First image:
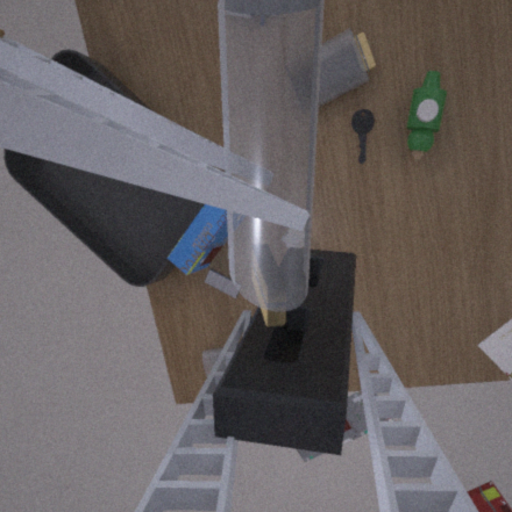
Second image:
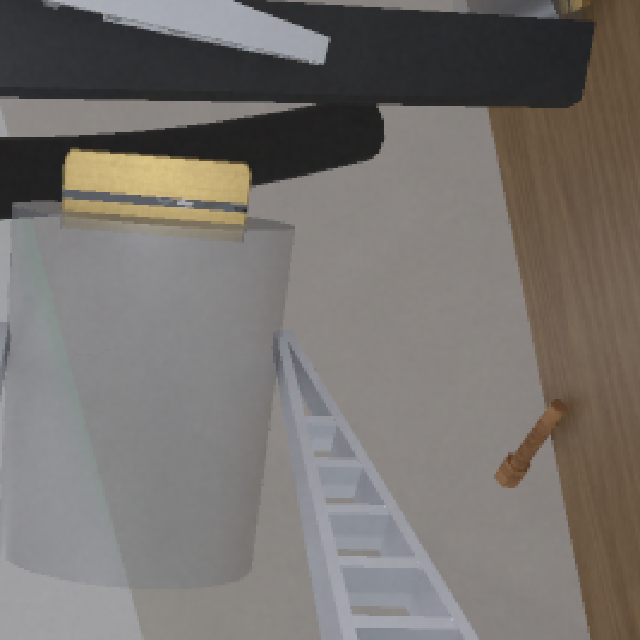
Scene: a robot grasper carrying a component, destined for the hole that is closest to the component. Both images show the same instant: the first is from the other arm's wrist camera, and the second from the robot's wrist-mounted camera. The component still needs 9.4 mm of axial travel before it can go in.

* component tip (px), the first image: [267, 301]
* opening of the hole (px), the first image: [288, 330]
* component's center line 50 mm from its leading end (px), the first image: [267, 131]
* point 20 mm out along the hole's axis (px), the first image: [291, 272]
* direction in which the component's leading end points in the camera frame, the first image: [-0.03, 0.87, 0.50]
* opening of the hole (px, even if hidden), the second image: [144, 97]
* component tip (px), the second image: [158, 156]
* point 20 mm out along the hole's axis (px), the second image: [140, 211]
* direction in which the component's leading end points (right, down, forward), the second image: [0.08, -0.96, -0.28]
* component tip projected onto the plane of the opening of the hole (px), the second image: [161, 99]
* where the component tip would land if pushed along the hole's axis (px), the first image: [266, 327]

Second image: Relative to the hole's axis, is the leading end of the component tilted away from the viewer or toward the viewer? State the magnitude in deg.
away, 1 deg

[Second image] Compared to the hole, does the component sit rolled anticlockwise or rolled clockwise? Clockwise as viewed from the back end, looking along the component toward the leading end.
anticlockwise

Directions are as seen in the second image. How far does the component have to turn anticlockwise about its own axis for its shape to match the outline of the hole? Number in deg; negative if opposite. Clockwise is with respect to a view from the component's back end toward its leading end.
-21

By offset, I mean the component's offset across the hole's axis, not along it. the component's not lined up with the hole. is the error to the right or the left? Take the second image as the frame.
to the right

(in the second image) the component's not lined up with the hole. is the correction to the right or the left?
to the left

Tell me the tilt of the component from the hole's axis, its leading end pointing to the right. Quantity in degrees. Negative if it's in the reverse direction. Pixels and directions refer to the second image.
3

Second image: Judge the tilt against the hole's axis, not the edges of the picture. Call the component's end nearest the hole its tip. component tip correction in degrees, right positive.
-3

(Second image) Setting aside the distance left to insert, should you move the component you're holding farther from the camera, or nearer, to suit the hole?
Farther

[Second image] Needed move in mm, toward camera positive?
-6.8 mm
